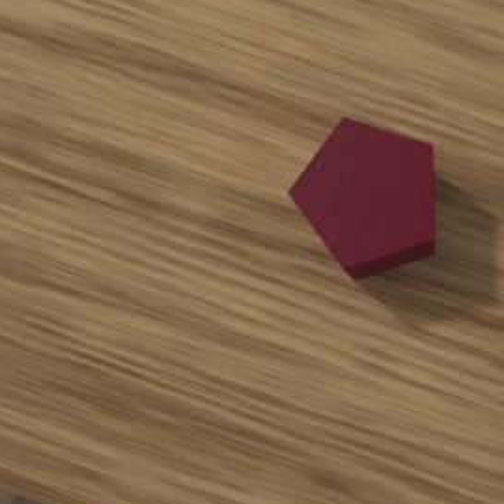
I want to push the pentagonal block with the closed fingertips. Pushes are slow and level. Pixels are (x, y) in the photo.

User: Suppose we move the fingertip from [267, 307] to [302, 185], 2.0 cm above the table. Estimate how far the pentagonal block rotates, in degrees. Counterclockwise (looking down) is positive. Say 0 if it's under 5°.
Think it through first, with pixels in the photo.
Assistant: In the photo, it goes mostly up.
The center of mass is at [372, 203]. Projected to the push's height, it's at [369, 196].
The push's line passes left of the center of mass.
Pushing up, left of the center of mass, turns it clockwise.
Answer: -29
